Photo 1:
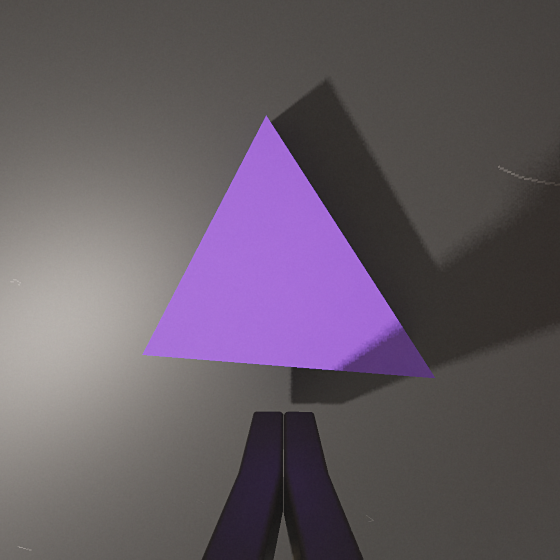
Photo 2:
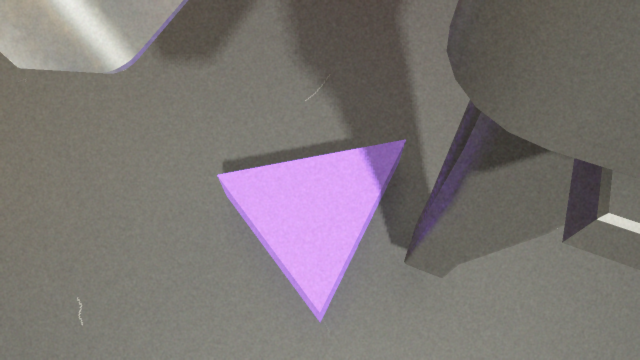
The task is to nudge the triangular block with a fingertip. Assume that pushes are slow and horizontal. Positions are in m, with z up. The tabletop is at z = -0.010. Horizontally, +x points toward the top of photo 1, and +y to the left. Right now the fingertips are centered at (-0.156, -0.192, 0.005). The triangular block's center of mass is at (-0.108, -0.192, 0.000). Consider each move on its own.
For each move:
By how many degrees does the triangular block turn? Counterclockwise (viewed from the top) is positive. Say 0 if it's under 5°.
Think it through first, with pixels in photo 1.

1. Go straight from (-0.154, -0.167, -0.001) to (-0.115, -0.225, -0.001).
Center of mass: (283, 282)
Path: (207, 412) to (394, 302)
Looking along the push, its line passes 0.024 m right of the center of mass.
Pushing on the right turns it counterclockwise.
Answer: 28

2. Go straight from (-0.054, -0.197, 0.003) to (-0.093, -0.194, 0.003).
Center of mass: (283, 282)
Path: (305, 65) to (290, 232)
Looking along the push, its line passes 0.001 m left of the center of mass.
The fingertip meets that side 51° from head-on, so it slides along it, and the force ends up right of the center of mass.
That turns it counterclockwise.
Answer: 11

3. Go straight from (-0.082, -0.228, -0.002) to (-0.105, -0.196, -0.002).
Center of mass: (283, 282)
Path: (420, 189) to (296, 269)
The line of the push goes through the center of mass.
That leaves almost no lever to turn it.
Answer: 0

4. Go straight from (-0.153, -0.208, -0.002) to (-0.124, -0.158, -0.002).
Center of mass: (283, 282)
Path: (332, 409) to (171, 328)
Looking along the push, its line passes 0.031 m left of the center of mass.
Pushing on the left turns it clockwise.
Answer: -15

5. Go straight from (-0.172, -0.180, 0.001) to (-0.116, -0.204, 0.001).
Center of mass: (283, 282)
Path: (246, 461) to (326, 312)
Looking along the push, its line passes 0.015 m right of the center of mass.
Pushing on the right turns it counterclockwise.
Answer: 14

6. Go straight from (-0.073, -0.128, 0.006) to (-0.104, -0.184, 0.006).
Center of mass: (283, 282)
Path: (19, 153) to (252, 274)
The line of the push goes through the center of mass.
That leaves almost no lever to turn it.
Answer: 0

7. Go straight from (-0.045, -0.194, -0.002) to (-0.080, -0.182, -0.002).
Center of mass: (283, 282)
Path: (292, 27) to (246, 181)
Looking along the push, its line passes 0.018 m right of the center of mass.
Pushing on the right turns it counterclockwise.
Answer: 14

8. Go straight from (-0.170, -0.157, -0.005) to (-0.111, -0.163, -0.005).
Center of mass: (283, 282)
Path: (183, 441) to (186, 286)
Looking along the push, its line passes 0.029 m left of the center of mass.
Pushing on the left turns it clockwise.
Answer: -28
